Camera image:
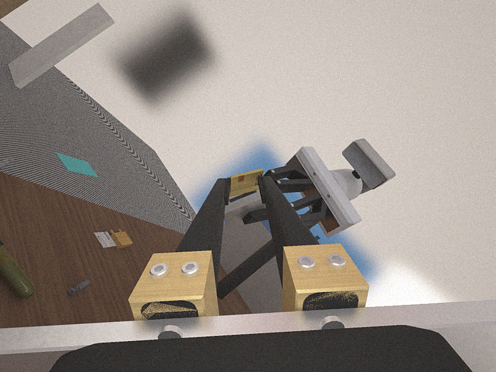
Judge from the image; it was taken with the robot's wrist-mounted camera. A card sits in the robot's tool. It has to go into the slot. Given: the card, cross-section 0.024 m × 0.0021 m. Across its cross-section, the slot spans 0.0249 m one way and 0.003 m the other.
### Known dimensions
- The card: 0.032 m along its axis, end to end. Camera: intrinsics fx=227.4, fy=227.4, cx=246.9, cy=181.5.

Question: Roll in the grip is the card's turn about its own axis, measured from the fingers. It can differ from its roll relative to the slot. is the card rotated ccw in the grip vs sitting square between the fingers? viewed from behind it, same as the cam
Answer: yes
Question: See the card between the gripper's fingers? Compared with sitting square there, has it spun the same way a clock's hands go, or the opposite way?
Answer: It has spun the opposite way to a clock's hands, by 14.8°.
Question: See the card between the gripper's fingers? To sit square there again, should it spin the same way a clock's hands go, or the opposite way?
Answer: It should spin the same way as a clock's hands, by 14.8°.
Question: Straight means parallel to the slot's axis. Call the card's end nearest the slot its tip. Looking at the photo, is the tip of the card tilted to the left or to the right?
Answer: To the left.
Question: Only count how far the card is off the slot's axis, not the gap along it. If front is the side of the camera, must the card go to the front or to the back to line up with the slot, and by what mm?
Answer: To the back, 2.9 mm.
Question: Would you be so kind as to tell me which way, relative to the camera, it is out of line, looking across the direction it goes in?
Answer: Toward the camera
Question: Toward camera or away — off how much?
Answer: 2.9 mm toward the camera.
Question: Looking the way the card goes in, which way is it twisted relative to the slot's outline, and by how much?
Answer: Clockwise, 6.7°
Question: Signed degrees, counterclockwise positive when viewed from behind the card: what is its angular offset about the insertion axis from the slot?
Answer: -6.7
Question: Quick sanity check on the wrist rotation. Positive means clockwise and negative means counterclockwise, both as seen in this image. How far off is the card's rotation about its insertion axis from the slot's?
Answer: 6.7°
